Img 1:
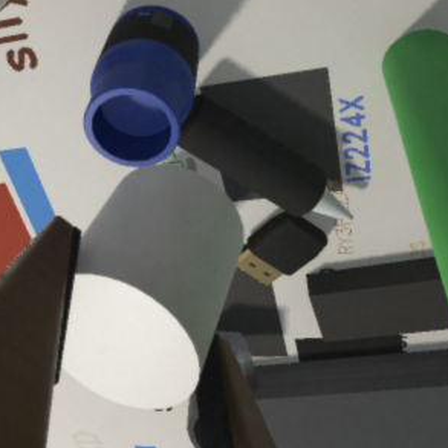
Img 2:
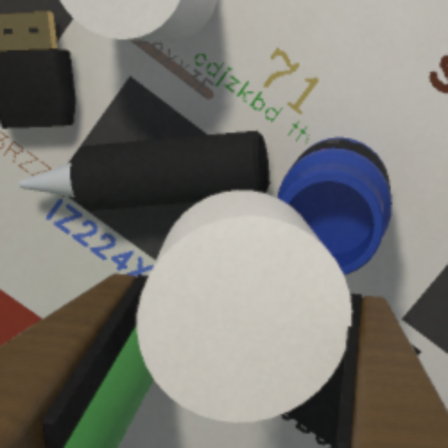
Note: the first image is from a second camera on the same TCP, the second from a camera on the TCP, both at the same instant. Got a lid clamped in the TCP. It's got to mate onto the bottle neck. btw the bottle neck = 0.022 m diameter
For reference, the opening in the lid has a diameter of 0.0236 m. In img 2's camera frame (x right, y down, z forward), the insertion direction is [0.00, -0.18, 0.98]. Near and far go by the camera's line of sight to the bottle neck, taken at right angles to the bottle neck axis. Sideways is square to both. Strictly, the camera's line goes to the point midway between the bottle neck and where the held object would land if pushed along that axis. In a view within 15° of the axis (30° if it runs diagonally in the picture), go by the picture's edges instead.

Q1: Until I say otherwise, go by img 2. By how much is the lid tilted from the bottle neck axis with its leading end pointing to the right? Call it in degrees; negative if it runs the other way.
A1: -9
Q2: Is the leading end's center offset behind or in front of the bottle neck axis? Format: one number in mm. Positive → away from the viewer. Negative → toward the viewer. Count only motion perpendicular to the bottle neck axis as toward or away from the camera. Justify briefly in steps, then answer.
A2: Img 2: leading end at (241, 268), bottle neck at (329, 225)
Img 1: leading end at (176, 222), bottle neck at (131, 129)
Let g be the gap along the axis, d the offset away from img 2's camera, and s the offset to the right in img 2
s ≈ -11.3 mm
In img 2 it looks 11.0 mm out along the axis: 0.26 g + 0.95 d + 0.16 s = 11.0
In img 1 it looks 15.1 mm out along the axis: 0.59 g - 0.53 d - 0.61 s = 15.1
Solving: g = 20.9 mm, d = 7.8 mm
Answer: +7.8
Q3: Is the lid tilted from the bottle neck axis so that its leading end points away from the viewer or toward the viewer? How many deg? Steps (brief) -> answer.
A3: Leading end at (241, 268)
30 mm back along its center line: (247, 320)
If it were straight, that would be at (195, 341)
The difference has a component of 37.6 px toward the viewer
At about 7.37 px/mm, that's 37.6 / 7.37 = 5.1 mm
Its back end leans asin(5.1 / 30) = 10° that way, so its leading end points away from the viewer
Answer: Away, 10 degrees
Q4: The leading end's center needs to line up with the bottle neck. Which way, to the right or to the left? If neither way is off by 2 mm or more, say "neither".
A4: Right
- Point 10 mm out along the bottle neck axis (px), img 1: (123, 156)
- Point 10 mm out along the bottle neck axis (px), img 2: (325, 238)
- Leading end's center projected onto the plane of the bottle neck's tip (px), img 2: (261, 236)
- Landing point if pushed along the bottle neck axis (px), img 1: (184, 156)
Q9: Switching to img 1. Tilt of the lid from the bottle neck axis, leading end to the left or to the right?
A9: Right
